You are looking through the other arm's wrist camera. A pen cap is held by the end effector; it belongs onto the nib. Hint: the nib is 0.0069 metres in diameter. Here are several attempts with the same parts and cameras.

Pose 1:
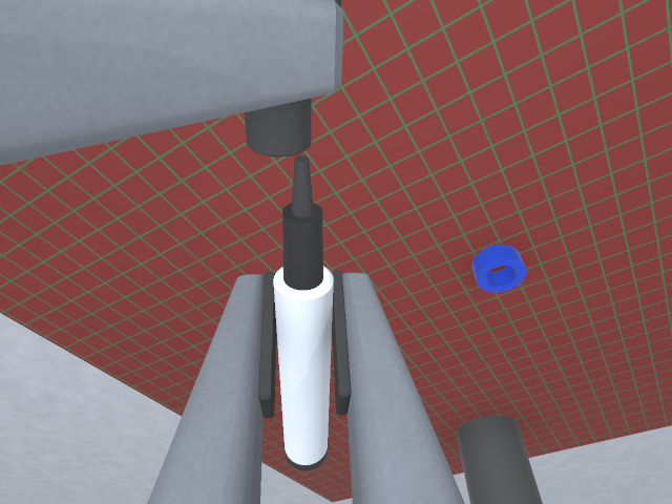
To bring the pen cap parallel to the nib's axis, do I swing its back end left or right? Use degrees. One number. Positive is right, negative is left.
0
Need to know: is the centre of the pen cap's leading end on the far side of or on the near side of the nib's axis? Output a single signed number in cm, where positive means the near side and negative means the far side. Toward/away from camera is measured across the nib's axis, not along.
-0.43
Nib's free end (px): (301, 158)
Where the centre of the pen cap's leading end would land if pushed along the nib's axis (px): (279, 146)

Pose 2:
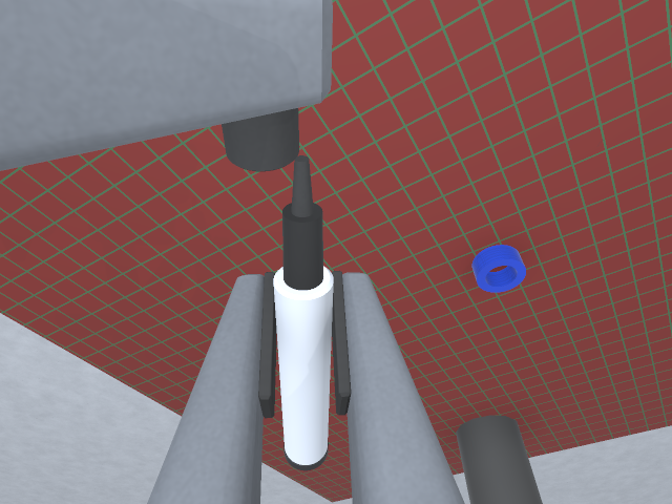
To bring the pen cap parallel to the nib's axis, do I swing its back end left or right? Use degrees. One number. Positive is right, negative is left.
+1
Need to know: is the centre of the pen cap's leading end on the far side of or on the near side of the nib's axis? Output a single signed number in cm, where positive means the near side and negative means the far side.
+0.36
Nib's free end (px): (301, 158)
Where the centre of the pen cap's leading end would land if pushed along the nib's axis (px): (264, 171)

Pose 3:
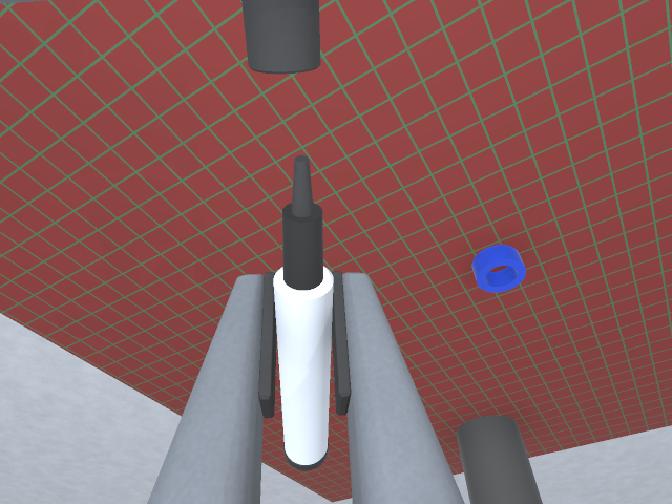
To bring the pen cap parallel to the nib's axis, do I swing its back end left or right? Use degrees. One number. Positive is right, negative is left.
+2
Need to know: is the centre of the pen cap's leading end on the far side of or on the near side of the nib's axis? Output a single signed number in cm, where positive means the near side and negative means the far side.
-0.33
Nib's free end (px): (301, 158)
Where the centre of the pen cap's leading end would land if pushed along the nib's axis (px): (287, 148)
